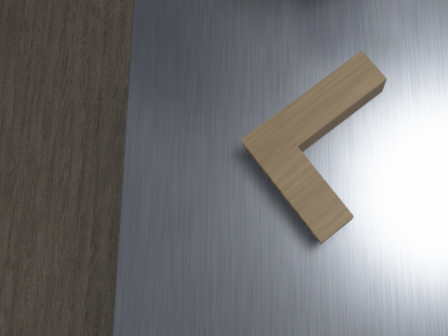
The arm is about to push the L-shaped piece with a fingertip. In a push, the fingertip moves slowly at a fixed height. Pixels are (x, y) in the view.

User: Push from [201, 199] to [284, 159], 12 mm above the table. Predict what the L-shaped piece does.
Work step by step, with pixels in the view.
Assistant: In the view, it goes mostly right.
The center of mass is at [313, 143].
The push's line passes through the center of mass.
Pushing right, through the center of mass, slides it with almost no turn.
Answer: It slides along with almost no turn.
